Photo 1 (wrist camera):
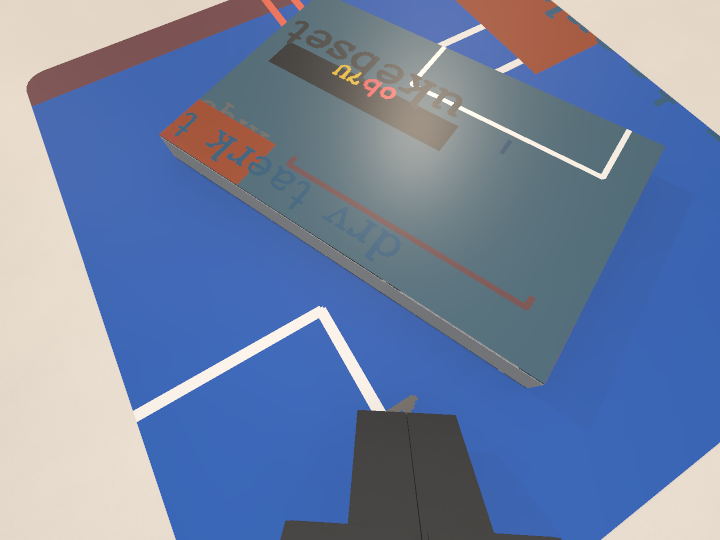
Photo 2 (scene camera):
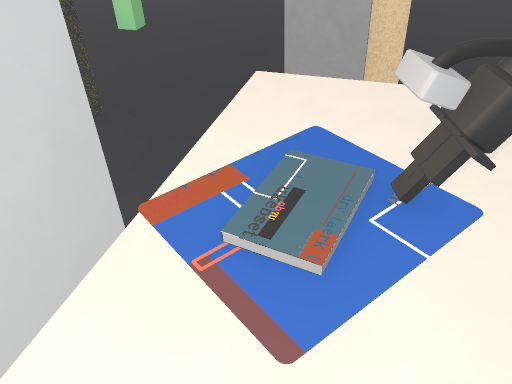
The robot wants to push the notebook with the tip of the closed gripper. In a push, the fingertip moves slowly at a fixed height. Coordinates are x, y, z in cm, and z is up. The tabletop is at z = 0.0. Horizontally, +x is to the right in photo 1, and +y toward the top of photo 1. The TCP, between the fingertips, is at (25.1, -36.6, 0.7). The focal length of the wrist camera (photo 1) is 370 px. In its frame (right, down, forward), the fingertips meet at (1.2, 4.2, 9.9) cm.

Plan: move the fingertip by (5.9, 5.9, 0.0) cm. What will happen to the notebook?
It slides, and turns counterclockwise by about 30° (seen from above).
